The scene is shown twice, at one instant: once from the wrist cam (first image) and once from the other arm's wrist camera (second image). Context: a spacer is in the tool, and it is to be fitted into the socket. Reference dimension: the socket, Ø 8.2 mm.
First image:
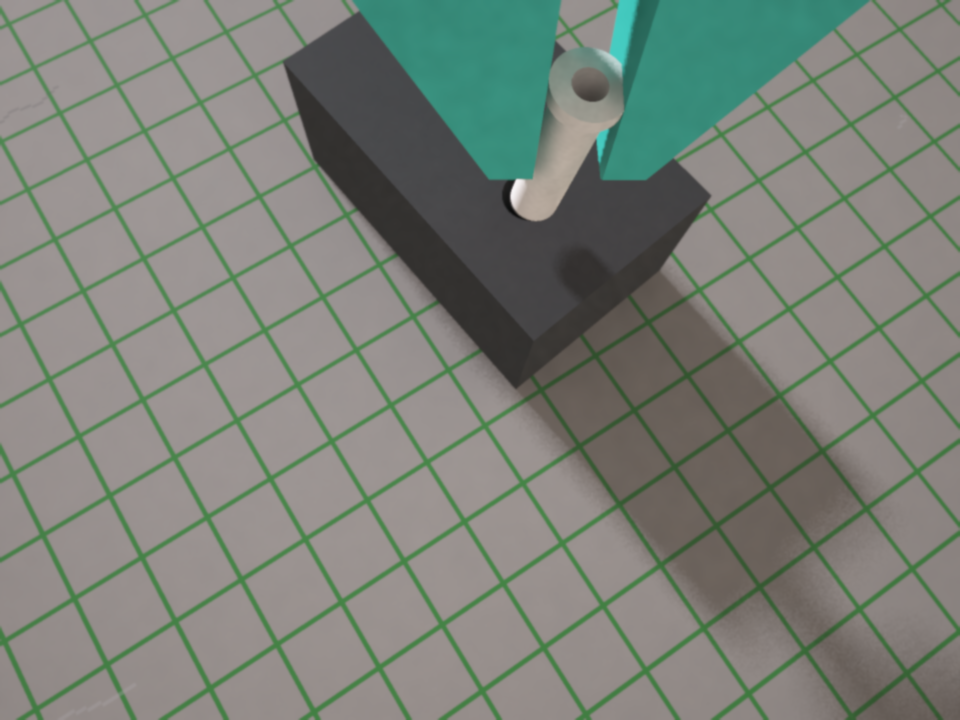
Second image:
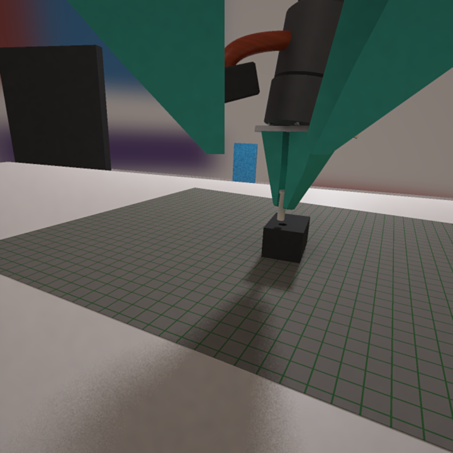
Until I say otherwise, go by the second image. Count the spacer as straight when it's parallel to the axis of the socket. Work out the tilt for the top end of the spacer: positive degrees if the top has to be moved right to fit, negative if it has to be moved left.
-2°
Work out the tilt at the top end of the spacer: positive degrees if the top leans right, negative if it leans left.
+2°
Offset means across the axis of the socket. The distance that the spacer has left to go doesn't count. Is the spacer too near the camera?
Yes
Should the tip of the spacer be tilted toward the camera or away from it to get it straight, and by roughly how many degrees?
Toward the camera, 6°
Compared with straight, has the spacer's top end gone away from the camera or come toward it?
Toward
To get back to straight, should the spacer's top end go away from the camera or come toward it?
Away
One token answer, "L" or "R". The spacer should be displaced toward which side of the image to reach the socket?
R
